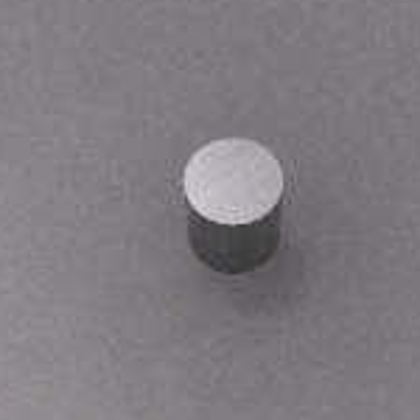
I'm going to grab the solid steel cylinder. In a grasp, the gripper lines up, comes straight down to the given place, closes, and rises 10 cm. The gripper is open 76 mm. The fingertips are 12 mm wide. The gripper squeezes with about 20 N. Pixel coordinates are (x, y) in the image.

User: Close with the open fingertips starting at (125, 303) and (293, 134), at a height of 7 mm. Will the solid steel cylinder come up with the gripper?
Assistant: Yes
